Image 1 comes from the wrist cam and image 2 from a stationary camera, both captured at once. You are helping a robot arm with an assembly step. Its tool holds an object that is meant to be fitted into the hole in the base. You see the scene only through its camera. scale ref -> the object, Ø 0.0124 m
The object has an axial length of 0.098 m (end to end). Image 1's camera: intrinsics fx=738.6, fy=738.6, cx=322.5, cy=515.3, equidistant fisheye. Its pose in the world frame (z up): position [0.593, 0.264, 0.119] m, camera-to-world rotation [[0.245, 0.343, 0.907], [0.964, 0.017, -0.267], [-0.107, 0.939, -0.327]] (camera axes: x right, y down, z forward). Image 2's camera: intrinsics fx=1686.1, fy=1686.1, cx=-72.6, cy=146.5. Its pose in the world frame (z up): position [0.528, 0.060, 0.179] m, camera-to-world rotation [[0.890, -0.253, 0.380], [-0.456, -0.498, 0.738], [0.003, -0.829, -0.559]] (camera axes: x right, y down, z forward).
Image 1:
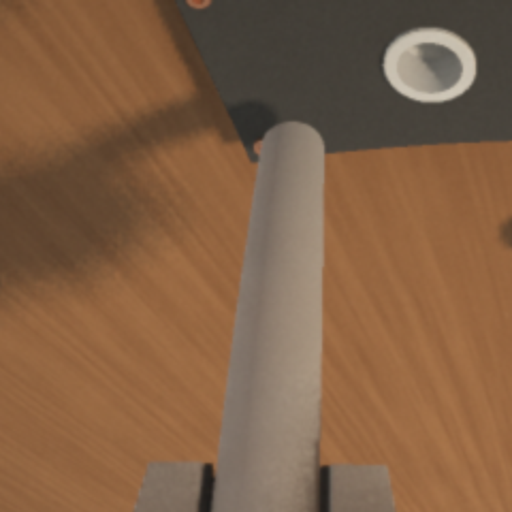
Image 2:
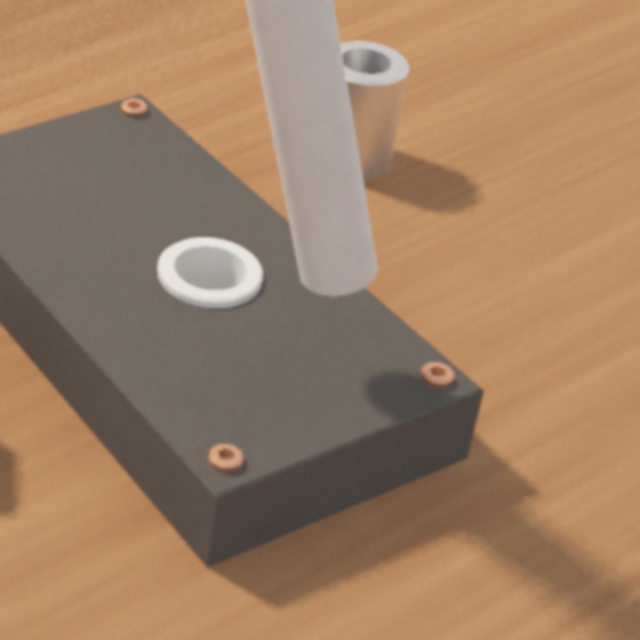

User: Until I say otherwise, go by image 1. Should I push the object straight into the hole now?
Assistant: No. Swing the object's tail end 5° left and 15° away from the camera, pivoting on its leading end. Move the object 24.7 mm right and 12.1 mm towards the camera. Then slide it straight in.
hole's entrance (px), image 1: [429, 68]
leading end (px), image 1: [292, 149]
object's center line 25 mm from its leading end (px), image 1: [286, 215]
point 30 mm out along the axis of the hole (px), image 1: [426, 166]
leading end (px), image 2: [338, 271]
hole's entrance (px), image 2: [210, 267]
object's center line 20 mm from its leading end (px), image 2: [320, 171]
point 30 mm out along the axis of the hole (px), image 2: [227, 127]
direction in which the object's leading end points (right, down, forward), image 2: [0.27, 0.82, 0.51]
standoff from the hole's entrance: 16.8 mm
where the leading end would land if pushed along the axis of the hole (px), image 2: [324, 350]
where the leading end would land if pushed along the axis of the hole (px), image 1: [303, 98]

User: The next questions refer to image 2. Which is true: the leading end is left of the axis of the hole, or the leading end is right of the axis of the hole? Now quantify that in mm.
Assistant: 21.2 mm right

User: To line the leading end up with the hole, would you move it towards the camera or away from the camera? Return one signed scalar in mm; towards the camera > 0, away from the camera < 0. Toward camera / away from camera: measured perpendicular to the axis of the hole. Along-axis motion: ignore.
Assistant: -17.5

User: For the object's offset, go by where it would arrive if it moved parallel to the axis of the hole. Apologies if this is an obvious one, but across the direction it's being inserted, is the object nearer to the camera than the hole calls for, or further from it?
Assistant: nearer
